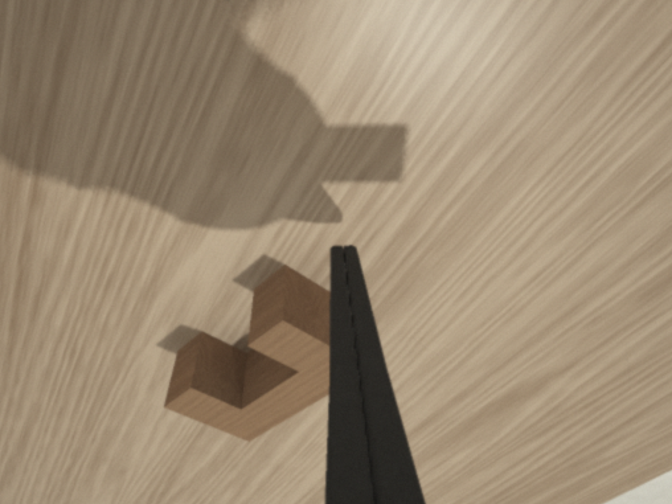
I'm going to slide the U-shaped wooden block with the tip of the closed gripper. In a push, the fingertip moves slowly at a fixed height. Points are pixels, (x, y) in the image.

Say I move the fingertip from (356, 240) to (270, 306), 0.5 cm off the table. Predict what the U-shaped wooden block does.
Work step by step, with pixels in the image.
In the image, it goes mostly left.
The center of mass is at (272, 362). Projected to the push's height, it's at (273, 345).
The push's line passes above the center of mass.
Pushing left, above the center of mass, turns it counterclockwise.
Answer: It slides, and turns counterclockwise by about 15° (seen from above).
